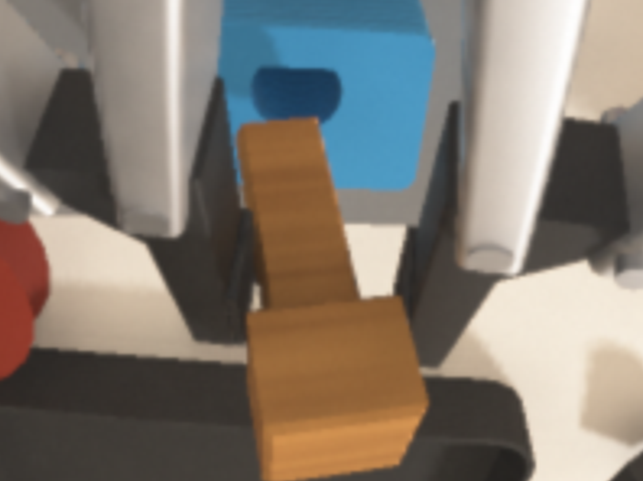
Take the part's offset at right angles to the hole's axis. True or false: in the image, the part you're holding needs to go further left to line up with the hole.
False
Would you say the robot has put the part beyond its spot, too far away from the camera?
Yes
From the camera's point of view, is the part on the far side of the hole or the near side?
The far side
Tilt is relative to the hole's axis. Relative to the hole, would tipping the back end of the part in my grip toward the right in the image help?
No
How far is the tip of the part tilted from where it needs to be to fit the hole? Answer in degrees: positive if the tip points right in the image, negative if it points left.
-11°
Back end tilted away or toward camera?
away
